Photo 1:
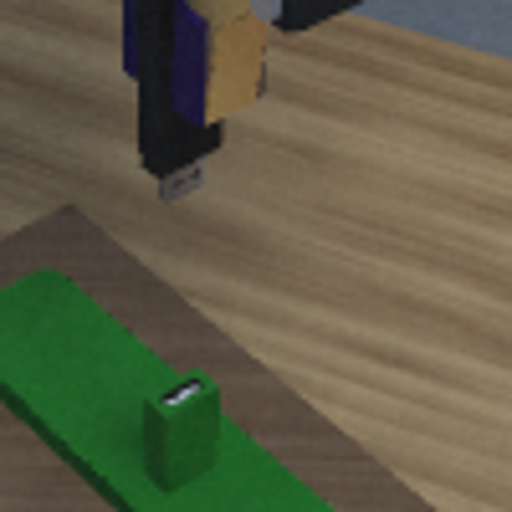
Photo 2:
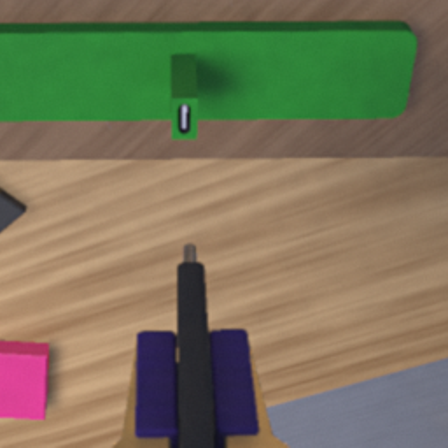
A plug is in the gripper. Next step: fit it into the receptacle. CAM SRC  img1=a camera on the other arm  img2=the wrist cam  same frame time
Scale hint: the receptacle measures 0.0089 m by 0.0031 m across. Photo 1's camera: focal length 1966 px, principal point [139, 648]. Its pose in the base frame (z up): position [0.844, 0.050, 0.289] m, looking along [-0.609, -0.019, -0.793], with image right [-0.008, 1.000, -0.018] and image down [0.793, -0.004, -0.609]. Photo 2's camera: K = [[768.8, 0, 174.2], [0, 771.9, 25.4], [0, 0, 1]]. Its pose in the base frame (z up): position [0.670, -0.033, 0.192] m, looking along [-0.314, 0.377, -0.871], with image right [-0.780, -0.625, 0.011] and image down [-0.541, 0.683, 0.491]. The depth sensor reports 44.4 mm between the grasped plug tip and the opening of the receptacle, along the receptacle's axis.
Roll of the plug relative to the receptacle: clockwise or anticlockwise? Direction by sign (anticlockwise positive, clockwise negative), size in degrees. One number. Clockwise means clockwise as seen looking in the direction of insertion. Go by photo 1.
0
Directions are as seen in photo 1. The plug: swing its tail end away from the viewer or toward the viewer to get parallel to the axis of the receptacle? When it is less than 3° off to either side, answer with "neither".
neither
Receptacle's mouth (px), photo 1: [181, 391]
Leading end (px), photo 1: [181, 191]
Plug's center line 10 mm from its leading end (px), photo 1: [181, 140]
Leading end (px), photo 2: [189, 258]
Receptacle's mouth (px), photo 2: [184, 119]
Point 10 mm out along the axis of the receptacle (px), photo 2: [185, 145]
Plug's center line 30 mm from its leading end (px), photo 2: [194, 402]
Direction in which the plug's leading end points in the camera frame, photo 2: [-0.01, -0.49, 0.87]
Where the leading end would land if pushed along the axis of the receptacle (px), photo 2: [184, 119]
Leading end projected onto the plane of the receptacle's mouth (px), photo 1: [181, 392]
